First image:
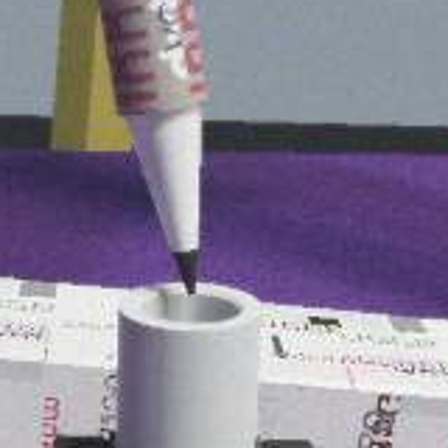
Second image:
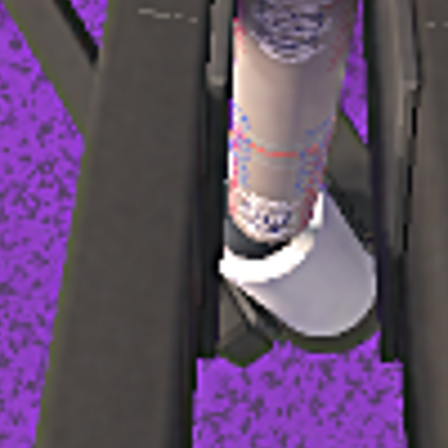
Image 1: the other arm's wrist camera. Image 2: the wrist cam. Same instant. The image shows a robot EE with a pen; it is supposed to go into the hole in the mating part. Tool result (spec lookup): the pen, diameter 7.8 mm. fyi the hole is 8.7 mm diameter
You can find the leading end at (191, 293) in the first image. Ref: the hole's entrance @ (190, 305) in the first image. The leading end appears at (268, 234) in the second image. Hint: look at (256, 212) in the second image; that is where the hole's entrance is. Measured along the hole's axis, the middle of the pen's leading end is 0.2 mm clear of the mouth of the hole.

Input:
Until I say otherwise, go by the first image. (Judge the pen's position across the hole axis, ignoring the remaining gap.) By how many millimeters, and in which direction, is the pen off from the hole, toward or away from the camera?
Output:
2.5 mm away from the camera
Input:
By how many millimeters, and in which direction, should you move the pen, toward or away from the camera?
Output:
2.5 mm toward the camera
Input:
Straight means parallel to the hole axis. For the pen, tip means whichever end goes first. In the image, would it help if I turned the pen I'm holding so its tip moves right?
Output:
No
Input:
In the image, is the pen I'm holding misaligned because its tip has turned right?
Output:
Yes
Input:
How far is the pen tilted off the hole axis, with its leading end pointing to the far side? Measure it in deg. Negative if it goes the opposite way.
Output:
-6
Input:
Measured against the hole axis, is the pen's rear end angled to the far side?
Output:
Yes
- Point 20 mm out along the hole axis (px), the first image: (199, 71)
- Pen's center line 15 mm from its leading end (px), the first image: (164, 123)
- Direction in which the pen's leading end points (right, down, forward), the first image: [0.14, 0.95, 0.29]
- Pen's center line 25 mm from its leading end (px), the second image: (276, 176)
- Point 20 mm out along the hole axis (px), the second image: (212, 169)
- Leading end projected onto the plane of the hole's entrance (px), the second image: (269, 235)
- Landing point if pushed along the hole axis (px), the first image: (191, 296)
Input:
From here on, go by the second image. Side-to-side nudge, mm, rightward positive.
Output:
-1.3 mm
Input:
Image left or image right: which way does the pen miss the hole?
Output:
Image right
